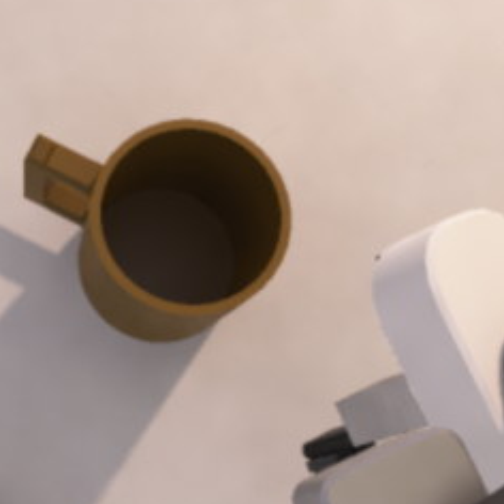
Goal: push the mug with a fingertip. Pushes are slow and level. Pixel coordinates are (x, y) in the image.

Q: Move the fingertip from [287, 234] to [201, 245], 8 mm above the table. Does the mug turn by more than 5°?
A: No
